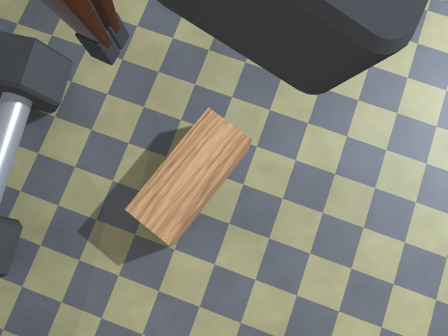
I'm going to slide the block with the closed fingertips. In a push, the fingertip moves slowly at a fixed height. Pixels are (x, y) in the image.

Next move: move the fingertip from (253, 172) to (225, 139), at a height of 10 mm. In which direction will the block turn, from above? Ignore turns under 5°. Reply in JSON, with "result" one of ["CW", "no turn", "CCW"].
{"result": "CCW"}
